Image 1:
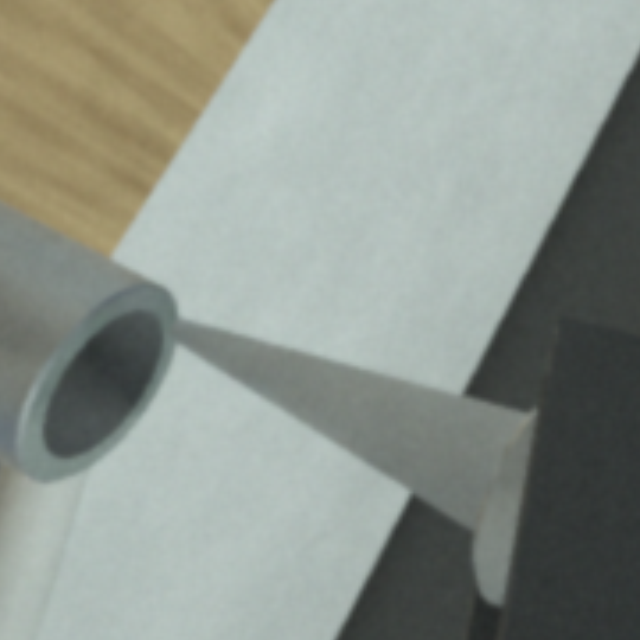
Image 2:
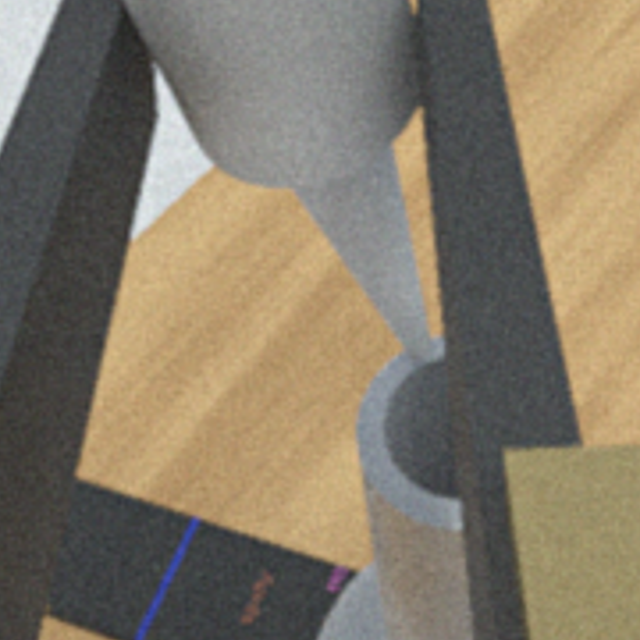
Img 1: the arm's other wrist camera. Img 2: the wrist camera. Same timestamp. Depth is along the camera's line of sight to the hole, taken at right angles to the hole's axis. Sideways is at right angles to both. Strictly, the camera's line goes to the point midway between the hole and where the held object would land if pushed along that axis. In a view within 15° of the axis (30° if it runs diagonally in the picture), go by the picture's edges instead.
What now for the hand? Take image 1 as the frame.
Tilt the held part's tail end 2.9° toward the bottom of the picture and 9.8° away from the viewer, pivoting on its tip. Move the held part 7.2 mm toward the bottom of the picture and 2.3 mm toward the viewer. Then push it straight in.
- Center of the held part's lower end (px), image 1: (178, 329)
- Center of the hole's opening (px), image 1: (105, 383)
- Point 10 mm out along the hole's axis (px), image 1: (191, 430)
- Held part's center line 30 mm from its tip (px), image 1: (431, 441)
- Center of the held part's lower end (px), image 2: (420, 350)
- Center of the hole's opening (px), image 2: (464, 424)
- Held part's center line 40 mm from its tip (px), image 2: (313, 97)
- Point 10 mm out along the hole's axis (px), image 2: (459, 359)
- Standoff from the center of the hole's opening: 2.0 mm
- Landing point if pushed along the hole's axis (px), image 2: (421, 363)
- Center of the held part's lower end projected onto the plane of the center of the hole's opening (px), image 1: (161, 320)
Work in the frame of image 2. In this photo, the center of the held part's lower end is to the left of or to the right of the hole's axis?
Left
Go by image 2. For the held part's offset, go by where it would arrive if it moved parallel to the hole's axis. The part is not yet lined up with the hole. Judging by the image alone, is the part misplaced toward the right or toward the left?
Toward the left
